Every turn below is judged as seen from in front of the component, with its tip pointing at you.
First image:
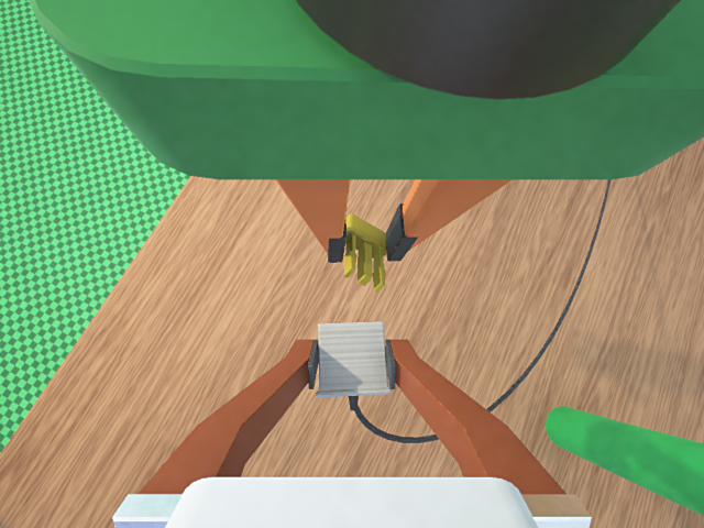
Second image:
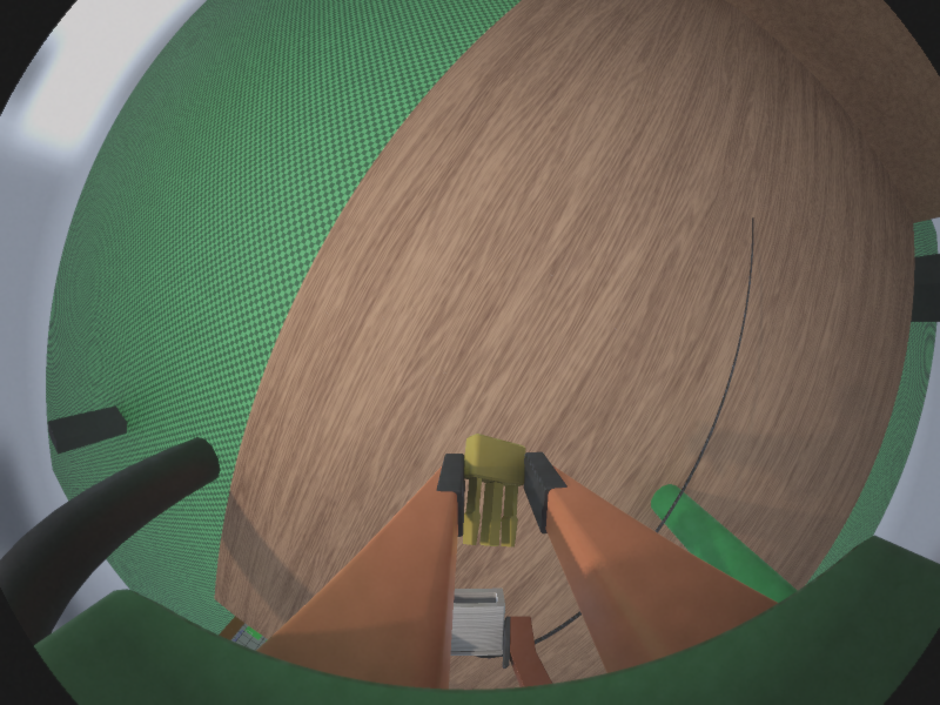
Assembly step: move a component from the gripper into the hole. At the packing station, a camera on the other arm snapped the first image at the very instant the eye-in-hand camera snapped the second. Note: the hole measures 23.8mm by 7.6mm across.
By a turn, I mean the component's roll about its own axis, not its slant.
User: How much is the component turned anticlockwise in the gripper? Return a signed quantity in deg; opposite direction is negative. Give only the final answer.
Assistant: -32
